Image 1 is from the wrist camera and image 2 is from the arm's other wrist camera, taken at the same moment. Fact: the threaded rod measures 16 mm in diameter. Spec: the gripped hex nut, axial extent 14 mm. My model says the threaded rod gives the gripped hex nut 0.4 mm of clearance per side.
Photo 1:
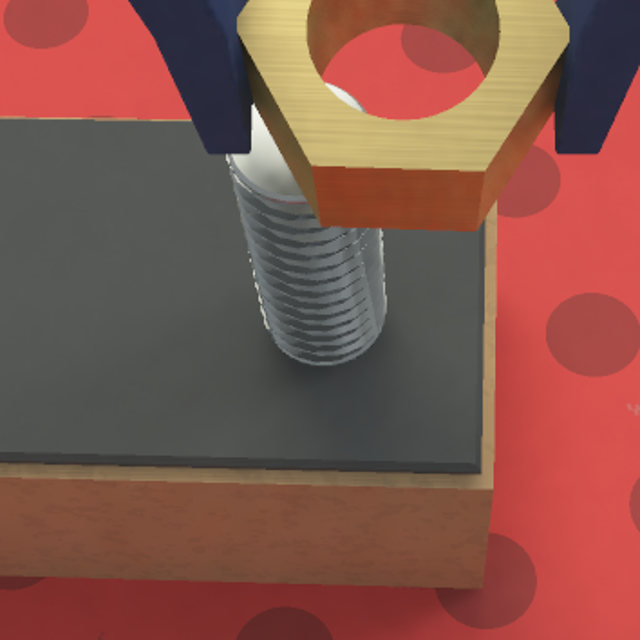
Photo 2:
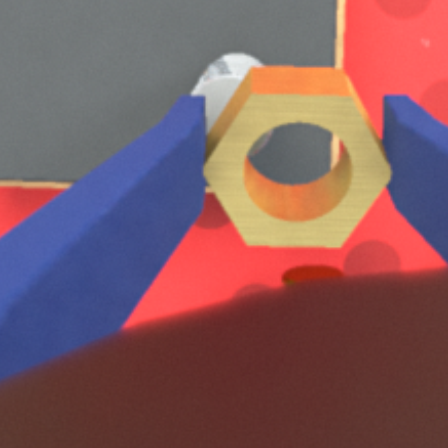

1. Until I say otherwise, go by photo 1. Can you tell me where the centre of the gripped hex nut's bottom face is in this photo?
(403, 104)
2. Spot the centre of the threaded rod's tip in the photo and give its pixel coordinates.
(299, 136)
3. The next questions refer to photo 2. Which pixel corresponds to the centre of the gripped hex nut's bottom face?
(293, 139)
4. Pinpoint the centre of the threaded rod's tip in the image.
(230, 118)
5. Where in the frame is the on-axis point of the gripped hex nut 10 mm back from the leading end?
(296, 163)
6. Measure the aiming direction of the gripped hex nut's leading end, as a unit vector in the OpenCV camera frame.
[0.00, -0.42, 0.91]
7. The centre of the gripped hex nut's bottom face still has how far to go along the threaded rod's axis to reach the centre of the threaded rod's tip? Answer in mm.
7.7 mm
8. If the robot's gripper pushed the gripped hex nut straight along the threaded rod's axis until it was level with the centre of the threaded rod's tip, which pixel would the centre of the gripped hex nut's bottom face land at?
(292, 131)
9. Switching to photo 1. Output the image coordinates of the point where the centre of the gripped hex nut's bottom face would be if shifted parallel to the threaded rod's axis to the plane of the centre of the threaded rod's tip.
(404, 154)
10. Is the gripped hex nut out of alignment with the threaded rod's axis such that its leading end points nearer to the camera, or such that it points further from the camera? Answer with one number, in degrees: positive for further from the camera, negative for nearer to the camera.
11.8
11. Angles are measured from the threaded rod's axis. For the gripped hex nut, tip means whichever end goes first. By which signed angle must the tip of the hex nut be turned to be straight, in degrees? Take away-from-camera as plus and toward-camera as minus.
-11.8°
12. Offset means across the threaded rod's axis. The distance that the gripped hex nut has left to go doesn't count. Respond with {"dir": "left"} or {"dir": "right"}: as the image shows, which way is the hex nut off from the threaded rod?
{"dir": "right"}
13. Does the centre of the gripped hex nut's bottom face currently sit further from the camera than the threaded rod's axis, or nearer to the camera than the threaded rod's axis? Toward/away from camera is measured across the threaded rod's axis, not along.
nearer
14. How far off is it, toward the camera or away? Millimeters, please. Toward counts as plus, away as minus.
+3.3 mm
